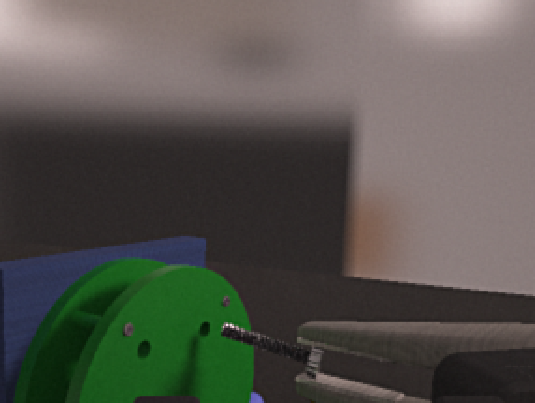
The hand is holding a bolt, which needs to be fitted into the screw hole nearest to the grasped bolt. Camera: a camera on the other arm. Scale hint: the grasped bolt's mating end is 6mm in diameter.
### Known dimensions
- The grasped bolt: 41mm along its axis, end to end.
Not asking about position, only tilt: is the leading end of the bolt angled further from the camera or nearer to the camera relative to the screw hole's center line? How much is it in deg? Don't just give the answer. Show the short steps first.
If it were straight, the bolt would be seen about 56° from end-on
It's seen about 75° from end-on
Its back end leans 75 - 56 = 19° further from the camera, so its leading end points nearer to the camera
Answer: 19° nearer

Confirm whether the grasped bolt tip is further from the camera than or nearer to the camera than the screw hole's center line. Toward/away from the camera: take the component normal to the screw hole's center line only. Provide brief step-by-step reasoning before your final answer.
Leading end at [223, 329], screw hole at [204, 329]
Gap along the axis ≈ 11.1 mm
Pushed straight in, it lands at [201, 324]
Its miss has a component of 4.0 px nearer to the camera
Scale that way ≈ 1.41 px/mm
Offset = 4.0 / 1.41 = 2.8 mm
Answer: nearer
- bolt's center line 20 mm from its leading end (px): [270, 344]
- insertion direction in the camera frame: [-0.83, -0.11, 0.55]
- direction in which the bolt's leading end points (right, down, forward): [-0.93, -0.27, 0.26]
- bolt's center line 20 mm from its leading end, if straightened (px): [265, 338]
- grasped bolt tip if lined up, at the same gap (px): [226, 334]
